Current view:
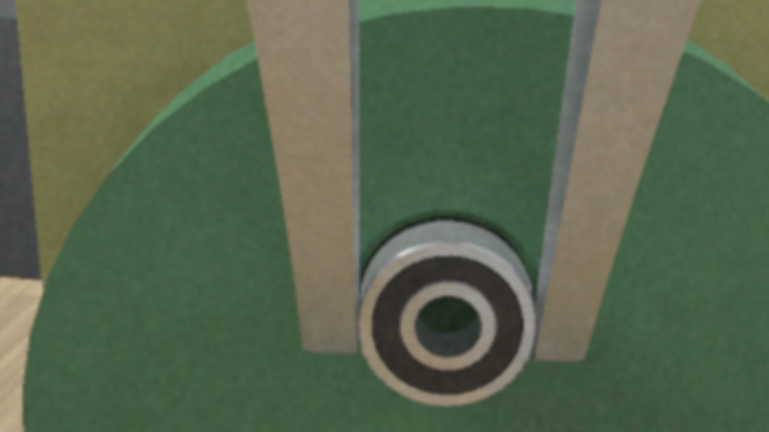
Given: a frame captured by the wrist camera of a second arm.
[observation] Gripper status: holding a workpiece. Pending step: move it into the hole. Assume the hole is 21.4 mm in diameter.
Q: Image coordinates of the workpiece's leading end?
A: (447, 303)
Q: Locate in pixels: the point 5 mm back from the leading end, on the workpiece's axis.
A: (448, 317)
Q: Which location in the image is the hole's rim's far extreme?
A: (450, 378)
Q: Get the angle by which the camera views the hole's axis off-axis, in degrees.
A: 22
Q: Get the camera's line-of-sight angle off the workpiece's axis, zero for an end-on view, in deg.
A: 20
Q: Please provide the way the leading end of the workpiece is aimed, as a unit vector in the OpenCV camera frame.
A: [-0.17, -0.38, 0.91]
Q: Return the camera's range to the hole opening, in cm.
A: 15.1 cm
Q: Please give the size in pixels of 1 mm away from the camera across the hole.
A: 7.5
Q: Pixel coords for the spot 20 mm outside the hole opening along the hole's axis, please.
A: (449, 371)
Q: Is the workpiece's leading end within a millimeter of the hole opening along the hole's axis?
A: yes
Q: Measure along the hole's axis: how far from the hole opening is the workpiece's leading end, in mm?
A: 1 mm
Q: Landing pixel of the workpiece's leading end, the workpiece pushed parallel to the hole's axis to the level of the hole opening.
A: (447, 300)
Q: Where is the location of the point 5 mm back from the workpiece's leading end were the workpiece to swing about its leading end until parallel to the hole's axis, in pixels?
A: (448, 319)
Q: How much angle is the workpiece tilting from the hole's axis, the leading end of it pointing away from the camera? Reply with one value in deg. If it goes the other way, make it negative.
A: 2
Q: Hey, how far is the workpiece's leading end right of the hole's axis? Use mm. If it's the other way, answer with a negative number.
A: 0
